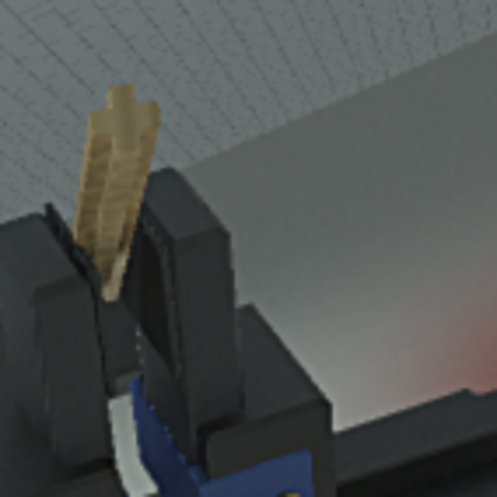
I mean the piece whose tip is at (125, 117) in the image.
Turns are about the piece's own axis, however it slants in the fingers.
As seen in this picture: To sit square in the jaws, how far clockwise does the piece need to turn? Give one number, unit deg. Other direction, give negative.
-12

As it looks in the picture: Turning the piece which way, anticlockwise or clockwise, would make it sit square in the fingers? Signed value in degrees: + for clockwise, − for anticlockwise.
-12

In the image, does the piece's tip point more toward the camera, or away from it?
Toward
